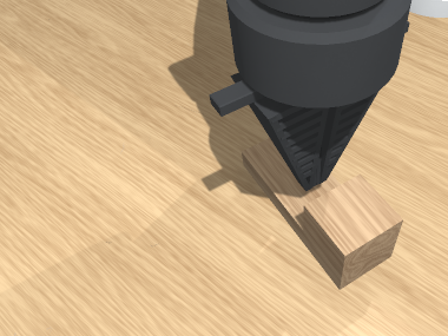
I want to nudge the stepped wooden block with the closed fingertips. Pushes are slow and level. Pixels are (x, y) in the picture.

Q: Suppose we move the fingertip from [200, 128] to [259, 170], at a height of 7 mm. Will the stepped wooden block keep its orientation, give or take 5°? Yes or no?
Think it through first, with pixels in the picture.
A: In the picture, it goes mostly right.
The center of mass is at [325, 209]. Projected to the push's height, it's at [325, 216].
The push's line passes through the center of mass.
Pushing right, through the center of mass, slides it with almost no turn.
Answer: Yes
